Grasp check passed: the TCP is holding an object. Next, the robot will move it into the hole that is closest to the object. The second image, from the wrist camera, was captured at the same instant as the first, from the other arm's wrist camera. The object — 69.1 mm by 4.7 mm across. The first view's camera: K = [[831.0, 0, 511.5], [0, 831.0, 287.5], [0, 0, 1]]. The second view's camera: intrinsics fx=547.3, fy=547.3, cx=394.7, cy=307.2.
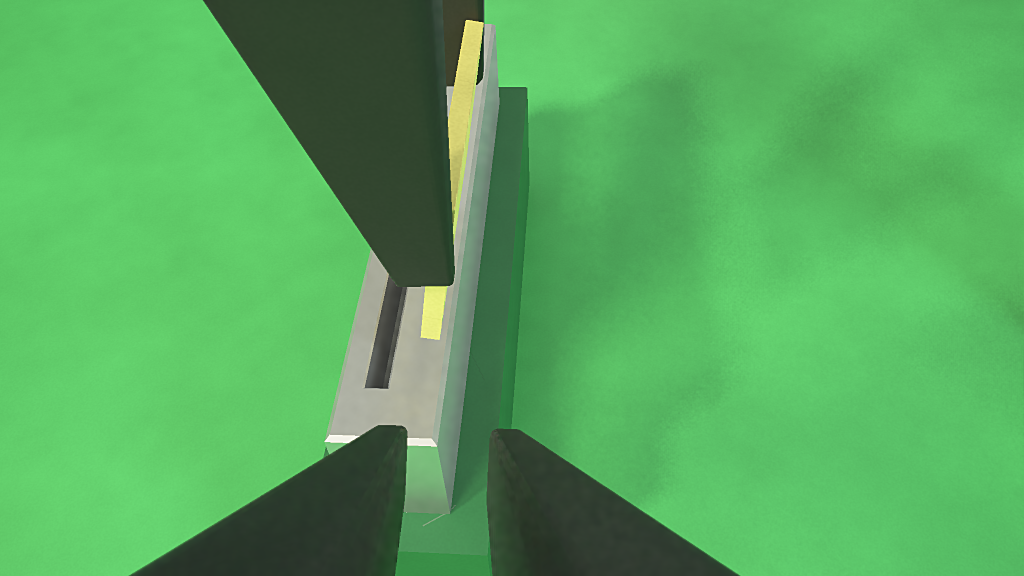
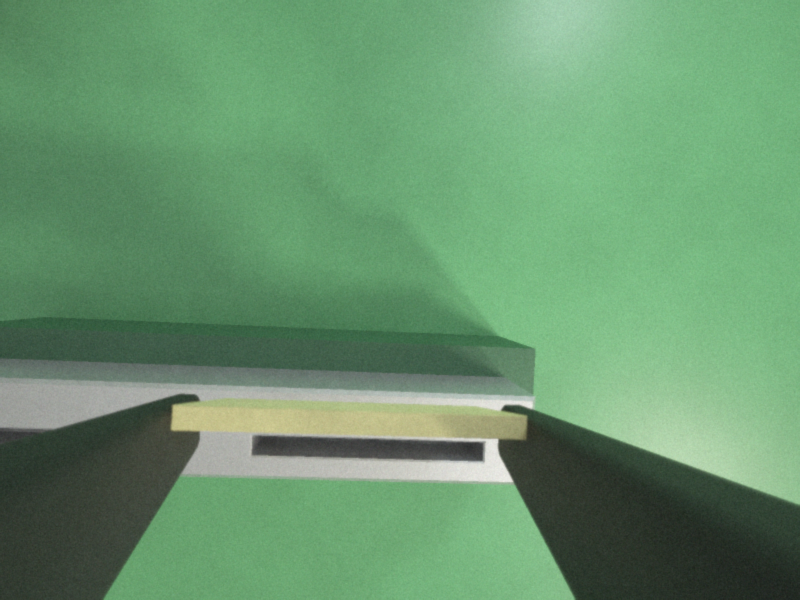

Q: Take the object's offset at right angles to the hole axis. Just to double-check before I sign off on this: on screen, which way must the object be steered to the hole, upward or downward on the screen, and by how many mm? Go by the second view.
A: Downward, 14.9 mm
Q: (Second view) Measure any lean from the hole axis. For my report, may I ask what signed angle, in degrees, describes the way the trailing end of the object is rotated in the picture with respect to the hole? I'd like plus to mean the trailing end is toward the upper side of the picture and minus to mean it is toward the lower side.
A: +9.7°
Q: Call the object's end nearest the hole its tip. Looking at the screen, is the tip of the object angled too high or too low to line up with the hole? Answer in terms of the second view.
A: Too low
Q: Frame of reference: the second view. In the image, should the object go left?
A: No
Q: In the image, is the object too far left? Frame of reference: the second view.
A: Yes
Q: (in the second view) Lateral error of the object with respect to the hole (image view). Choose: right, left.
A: Left
